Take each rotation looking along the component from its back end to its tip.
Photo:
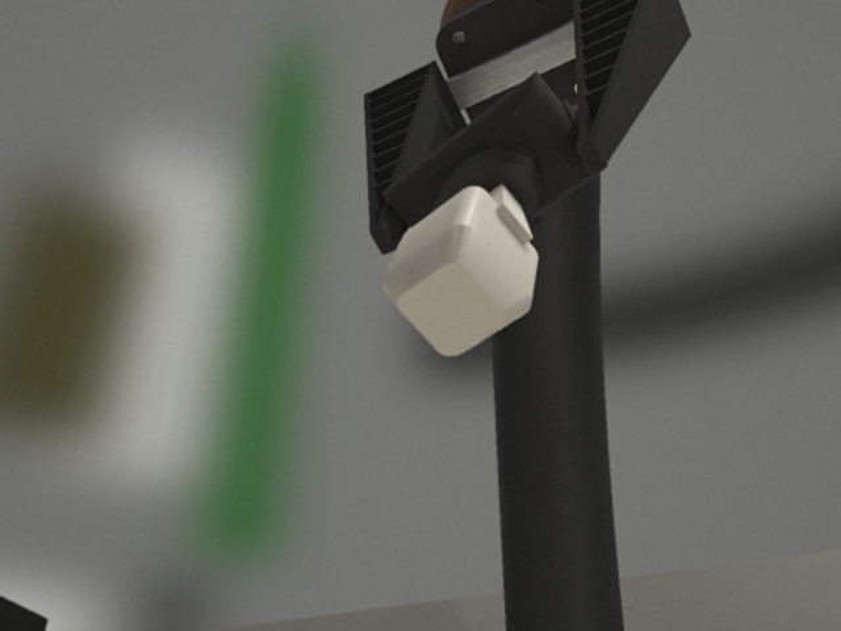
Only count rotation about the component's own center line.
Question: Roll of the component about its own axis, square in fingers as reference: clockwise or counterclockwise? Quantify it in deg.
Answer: Clockwise, 13.9°

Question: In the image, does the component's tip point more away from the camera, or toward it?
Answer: Toward
